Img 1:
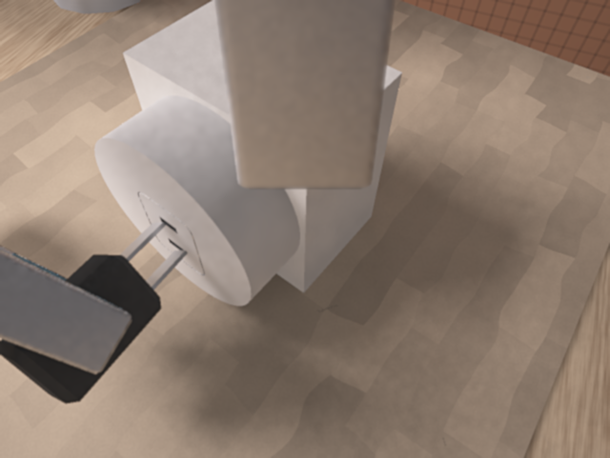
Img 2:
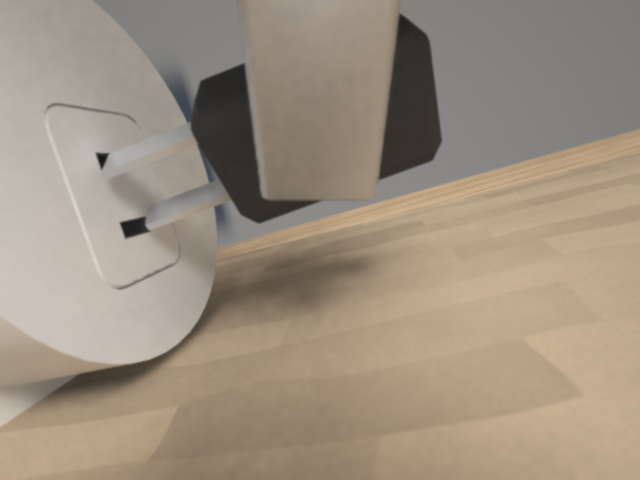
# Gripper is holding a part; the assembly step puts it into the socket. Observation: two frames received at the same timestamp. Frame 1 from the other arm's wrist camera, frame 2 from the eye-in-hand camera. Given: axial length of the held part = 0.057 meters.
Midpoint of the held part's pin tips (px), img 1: (171, 237)
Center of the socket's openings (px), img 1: (172, 235)
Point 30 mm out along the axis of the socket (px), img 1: (100, 297)
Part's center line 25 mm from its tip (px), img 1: (118, 291)
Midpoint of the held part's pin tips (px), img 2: (128, 194)
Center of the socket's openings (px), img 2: (124, 194)
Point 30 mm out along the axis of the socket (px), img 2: (271, 149)
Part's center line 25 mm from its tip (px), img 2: (251, 147)
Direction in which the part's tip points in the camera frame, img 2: [-0.94, 0.33, 0.09]
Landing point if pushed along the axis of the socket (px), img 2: (124, 195)
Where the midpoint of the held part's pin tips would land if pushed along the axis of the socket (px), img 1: (172, 236)
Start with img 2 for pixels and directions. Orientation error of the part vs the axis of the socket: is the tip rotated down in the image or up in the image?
Down
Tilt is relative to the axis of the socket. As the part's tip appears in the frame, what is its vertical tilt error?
Tip tilted down
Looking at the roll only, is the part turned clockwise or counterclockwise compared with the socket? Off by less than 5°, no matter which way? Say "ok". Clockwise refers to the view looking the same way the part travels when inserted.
Counterclockwise
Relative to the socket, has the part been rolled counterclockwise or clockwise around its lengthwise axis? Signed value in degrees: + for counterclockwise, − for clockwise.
35
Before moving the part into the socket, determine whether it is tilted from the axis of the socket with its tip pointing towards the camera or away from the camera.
Towards
